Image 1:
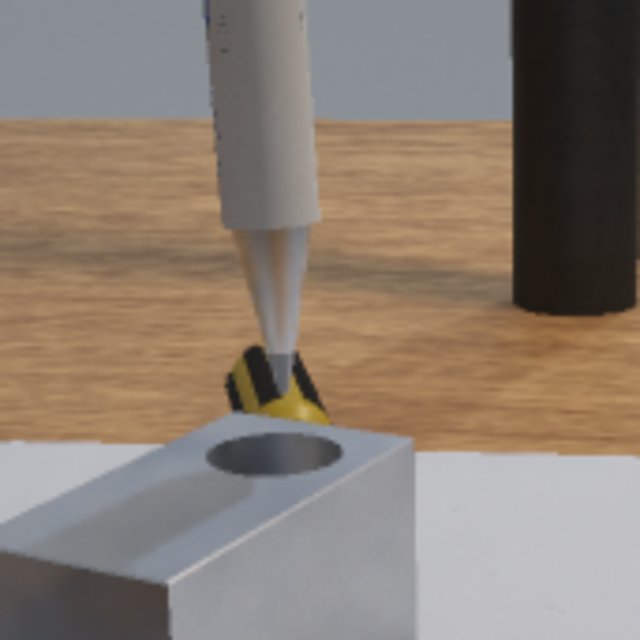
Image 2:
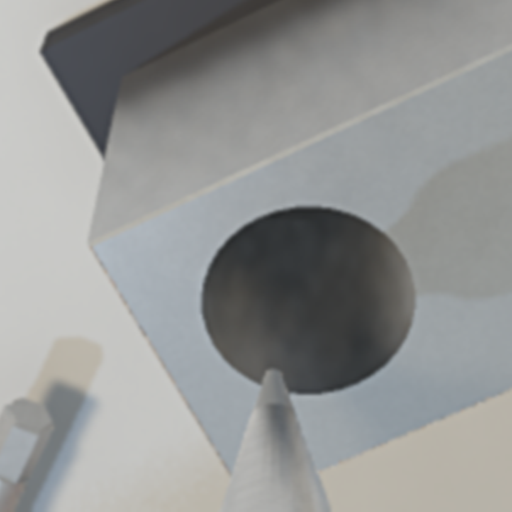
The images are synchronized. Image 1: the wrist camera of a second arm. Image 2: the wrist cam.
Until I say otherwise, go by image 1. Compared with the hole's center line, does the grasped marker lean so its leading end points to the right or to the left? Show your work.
Leading end at (283, 392)
50 mm back along its center line: (262, 108)
If it were straight, that would be at (272, 109)
The difference has a component of 9.7 px to the left
At about 5.84 px/mm, that's 9.7 / 5.84 = 1.7 mm
Its tail end leans asin(1.7 / 50) = 2° that way, so its leading end points to the right
Final answer: Right
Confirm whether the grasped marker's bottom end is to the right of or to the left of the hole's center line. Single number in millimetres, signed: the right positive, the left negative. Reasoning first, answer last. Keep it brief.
Leading end at (283, 392), hole at (274, 453)
Gap along the axis ≈ 9.8 mm
Pushed straight in, it lands at (286, 445)
Its miss has a component of 11.9 px to the right
Scale that way ≈ 5.55 px/mm
Offset = 11.9 / 5.55 = 2.1 mm
Final answer: +2.1
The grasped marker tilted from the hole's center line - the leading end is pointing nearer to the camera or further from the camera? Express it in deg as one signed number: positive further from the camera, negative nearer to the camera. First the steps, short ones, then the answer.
If it were straight, the grasped marker would be seen about 74° from end-on
It's seen about 78° from end-on
Its tail end leans 78 - 74 = 4° further from the camera, so its leading end points nearer to the camera
Final answer: -4
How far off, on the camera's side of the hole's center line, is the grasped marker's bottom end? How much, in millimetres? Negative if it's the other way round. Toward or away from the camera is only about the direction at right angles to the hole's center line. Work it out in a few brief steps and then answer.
Image 1: leading end at (283, 392), hole at (274, 453)
Image 2: leading end at (273, 375), hole at (308, 302)
Let g be the gap along the axis, d the offset away from image 1's camera, and s the offset to the right in image 1
s ≈ 2.1 mm
In image 1 it looks 10.8 mm out along the axis: 0.95 g + 0.31 d = 10.8
In image 2 it looks -4.4 mm across the axis (right is positive): -0.56 d - 0.83 s = -4.4
Solving: g = 9.8 mm, d = 4.7 mm
Final answer: -4.7
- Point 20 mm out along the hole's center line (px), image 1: (269, 344)
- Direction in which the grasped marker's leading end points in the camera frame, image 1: [0.06, 0.96, 0.26]
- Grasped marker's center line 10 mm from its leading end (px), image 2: (274, 439)
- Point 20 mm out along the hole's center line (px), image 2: (316, 408)
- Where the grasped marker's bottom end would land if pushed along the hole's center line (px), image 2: (271, 325)
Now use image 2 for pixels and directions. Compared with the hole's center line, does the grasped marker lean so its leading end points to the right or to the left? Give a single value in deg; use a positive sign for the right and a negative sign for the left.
0
